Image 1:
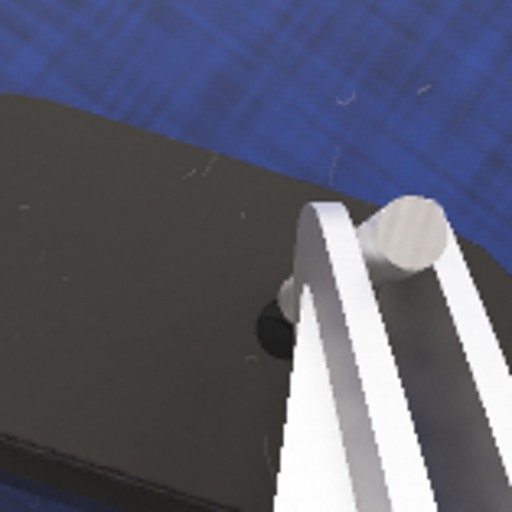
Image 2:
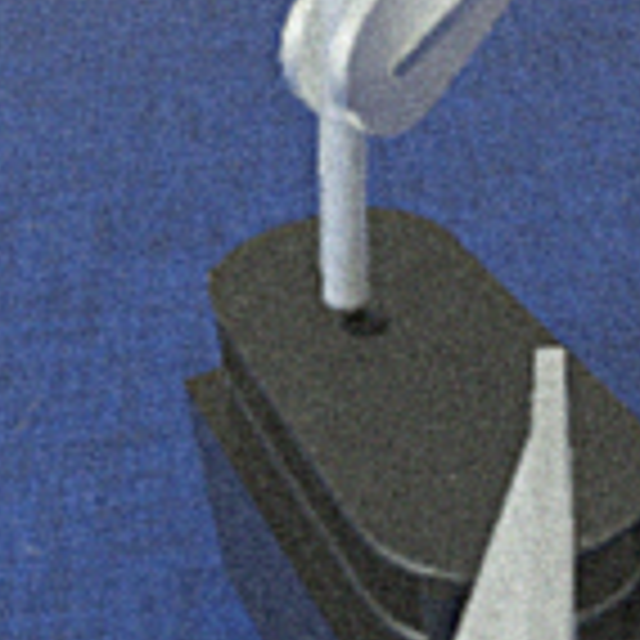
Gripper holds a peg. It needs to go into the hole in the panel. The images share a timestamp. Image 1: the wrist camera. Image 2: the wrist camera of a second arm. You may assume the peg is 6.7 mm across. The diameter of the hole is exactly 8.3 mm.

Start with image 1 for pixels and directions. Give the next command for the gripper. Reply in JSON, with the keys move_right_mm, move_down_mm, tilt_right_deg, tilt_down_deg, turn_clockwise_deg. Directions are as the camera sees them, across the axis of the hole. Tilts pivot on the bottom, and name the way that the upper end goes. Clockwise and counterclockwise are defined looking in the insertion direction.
{"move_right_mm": -1.4, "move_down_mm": 2.9, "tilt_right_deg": 0, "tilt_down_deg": -4, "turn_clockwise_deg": 0}
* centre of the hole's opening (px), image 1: (286, 329)
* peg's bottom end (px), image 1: (304, 299)
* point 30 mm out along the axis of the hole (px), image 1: (326, 287)
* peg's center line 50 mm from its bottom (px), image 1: (391, 246)
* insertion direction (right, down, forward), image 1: [-0.01, 0.17, 0.99]
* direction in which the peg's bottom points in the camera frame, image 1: [-0.01, 0.09, 1.00]
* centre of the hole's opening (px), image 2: (367, 323)
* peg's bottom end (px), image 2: (345, 295)
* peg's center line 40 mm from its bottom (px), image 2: (343, 58)
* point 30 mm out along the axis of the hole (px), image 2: (355, 160)
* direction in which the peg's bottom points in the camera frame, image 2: [-0.10, 0.78, 0.62]
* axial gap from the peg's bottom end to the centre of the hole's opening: 6.4 mm
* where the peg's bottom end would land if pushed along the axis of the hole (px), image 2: (348, 327)
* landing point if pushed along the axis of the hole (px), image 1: (296, 308)
